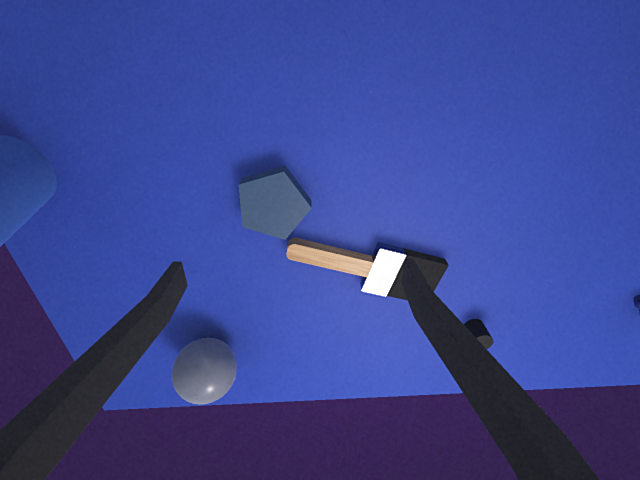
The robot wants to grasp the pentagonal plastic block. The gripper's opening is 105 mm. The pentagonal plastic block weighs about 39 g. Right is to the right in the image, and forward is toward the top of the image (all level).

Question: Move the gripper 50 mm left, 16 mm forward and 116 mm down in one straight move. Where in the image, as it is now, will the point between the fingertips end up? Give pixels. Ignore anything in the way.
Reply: [233, 165]

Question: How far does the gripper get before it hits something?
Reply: All the way

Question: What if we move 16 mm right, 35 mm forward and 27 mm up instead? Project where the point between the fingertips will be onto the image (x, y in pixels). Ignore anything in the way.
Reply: [331, 237]

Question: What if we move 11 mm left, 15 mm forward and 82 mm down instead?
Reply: [282, 183]
